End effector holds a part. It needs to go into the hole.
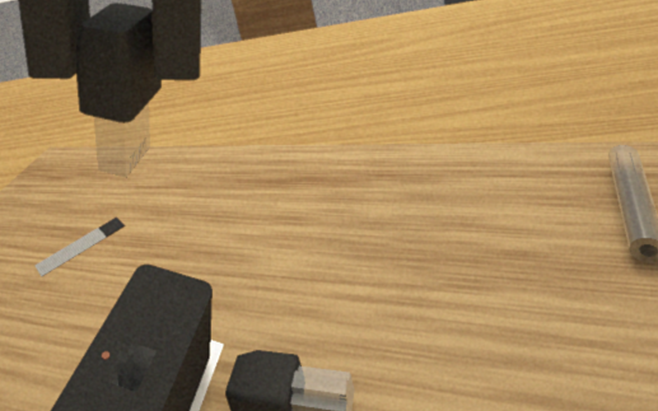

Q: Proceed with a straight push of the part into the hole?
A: Yes. It's lined up and straight, so push it straight in.
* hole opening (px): (134,366)
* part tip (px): (125,159)
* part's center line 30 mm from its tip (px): (118,34)
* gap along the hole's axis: 67 mm
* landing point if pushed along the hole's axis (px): (135,366)
